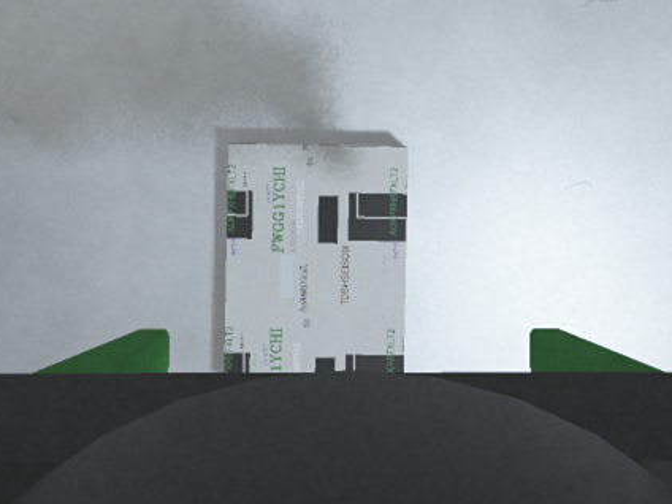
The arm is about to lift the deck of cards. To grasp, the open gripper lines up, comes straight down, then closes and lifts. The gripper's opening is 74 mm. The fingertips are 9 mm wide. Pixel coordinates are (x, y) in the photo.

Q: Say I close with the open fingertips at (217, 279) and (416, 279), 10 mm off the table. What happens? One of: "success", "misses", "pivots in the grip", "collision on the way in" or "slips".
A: success
